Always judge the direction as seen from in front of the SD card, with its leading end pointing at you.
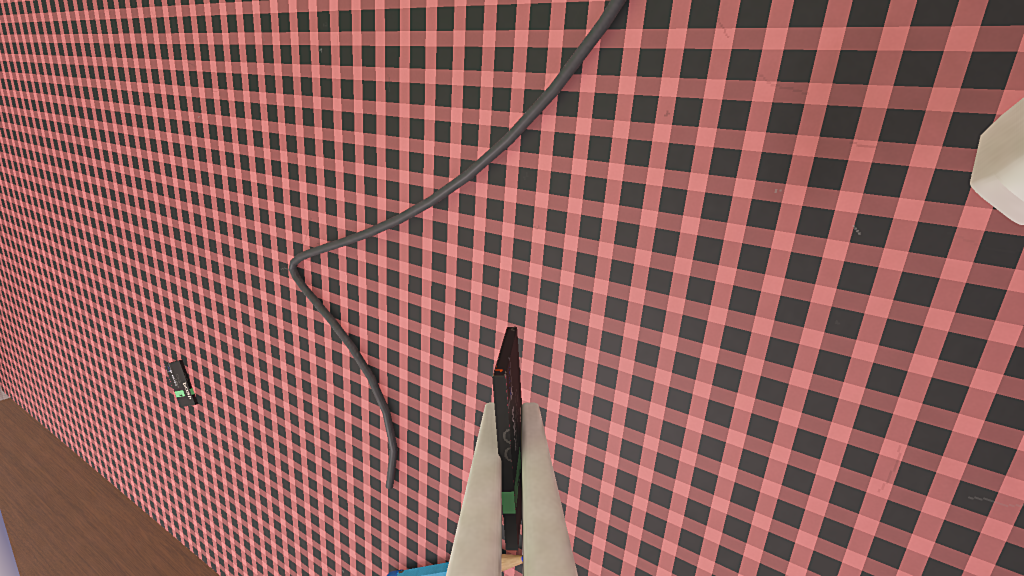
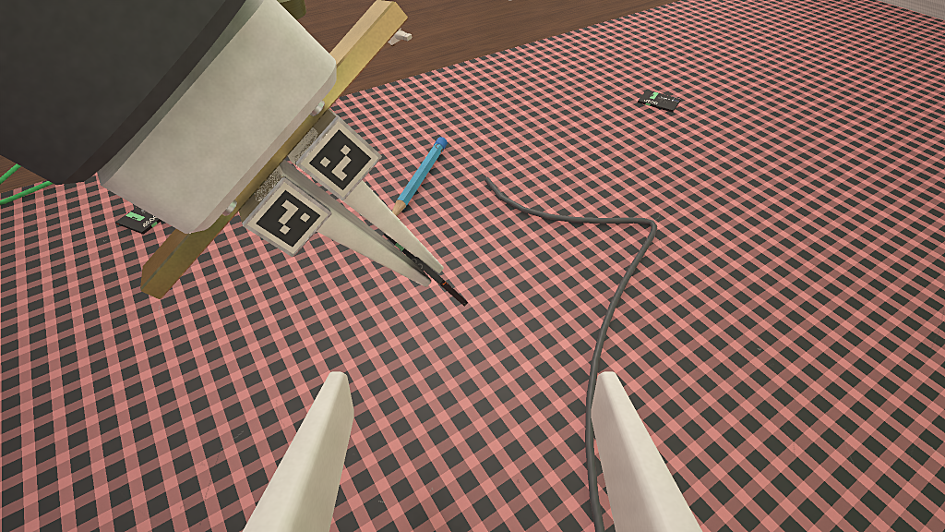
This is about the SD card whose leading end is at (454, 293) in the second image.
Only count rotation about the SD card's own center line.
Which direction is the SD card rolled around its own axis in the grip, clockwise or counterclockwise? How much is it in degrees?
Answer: 4.8 degrees clockwise
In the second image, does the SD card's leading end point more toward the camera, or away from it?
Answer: Toward
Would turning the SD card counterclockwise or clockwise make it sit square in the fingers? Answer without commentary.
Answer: Counterclockwise
